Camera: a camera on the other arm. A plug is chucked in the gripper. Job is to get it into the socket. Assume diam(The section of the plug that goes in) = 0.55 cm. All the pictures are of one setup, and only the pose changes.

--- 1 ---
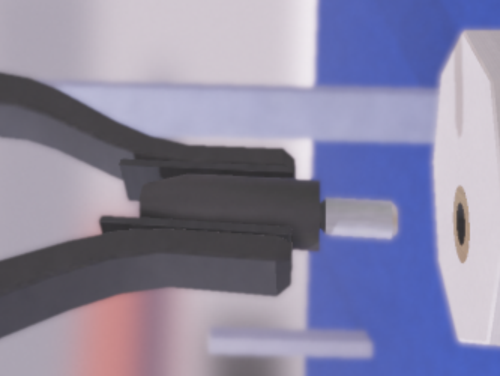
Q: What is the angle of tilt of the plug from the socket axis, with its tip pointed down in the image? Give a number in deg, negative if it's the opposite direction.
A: 0
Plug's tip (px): [396, 220]
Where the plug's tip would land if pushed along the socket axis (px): [461, 223]

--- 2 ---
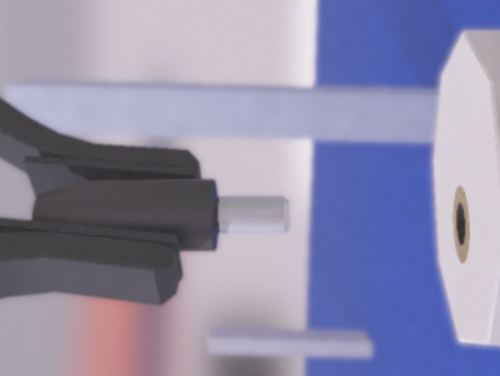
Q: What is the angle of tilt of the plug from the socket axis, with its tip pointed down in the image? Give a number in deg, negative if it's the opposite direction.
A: -4
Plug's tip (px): [289, 214]
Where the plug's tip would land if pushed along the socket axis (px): [467, 225]

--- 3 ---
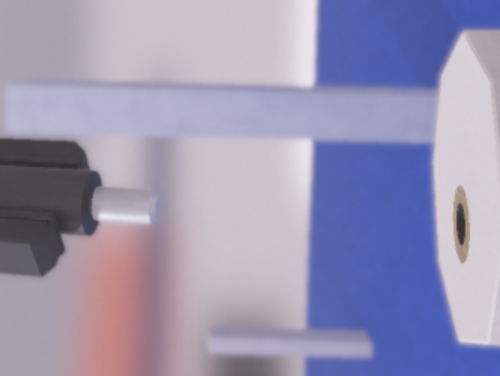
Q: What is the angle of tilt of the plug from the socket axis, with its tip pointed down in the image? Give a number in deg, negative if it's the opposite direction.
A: 0
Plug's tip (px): [158, 207]
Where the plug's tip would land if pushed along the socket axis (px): [460, 225]

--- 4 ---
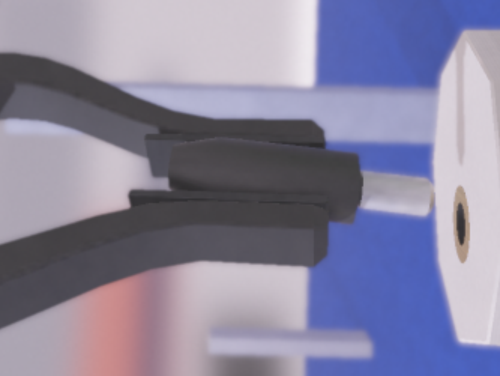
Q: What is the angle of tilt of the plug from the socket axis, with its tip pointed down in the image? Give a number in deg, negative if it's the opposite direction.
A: 4
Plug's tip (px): [431, 197]
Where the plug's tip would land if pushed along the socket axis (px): [461, 199]

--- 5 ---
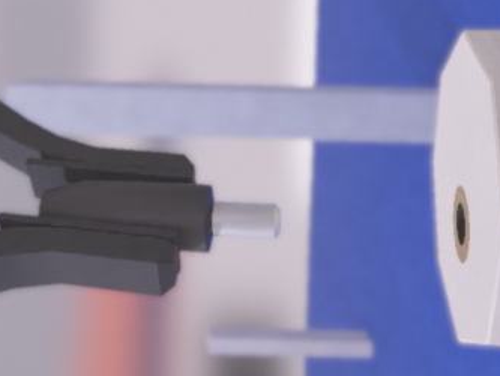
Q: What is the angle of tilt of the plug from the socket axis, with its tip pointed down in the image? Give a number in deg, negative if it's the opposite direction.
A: -1
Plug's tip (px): [280, 221]
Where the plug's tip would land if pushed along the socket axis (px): [459, 232]
